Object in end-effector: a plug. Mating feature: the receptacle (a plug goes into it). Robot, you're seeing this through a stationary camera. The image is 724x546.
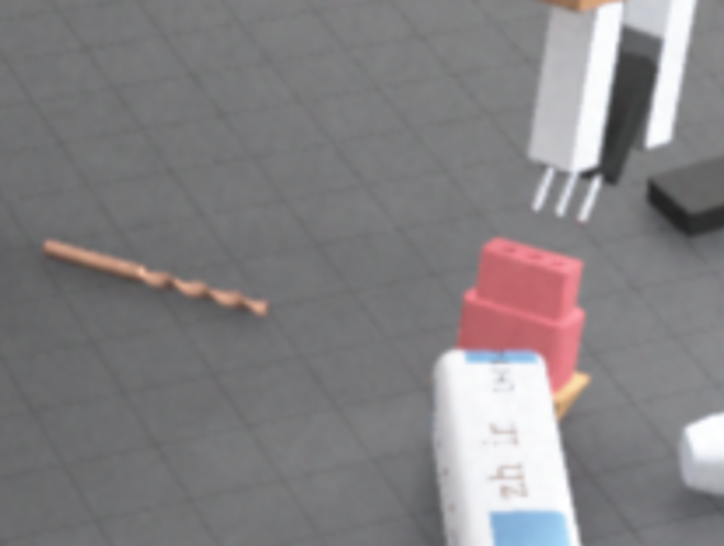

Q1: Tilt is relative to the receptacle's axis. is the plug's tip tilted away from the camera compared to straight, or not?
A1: no

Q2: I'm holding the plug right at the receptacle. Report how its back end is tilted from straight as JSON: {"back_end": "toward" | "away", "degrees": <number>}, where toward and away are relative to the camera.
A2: {"back_end": "away", "degrees": 33}

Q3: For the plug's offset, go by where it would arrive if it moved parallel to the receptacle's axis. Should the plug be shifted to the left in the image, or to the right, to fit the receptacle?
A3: It should be shifted to the left.

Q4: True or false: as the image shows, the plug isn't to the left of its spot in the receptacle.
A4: True

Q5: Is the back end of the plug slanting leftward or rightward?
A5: It slants rightward.

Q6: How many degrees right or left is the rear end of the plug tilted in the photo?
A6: 11° right.
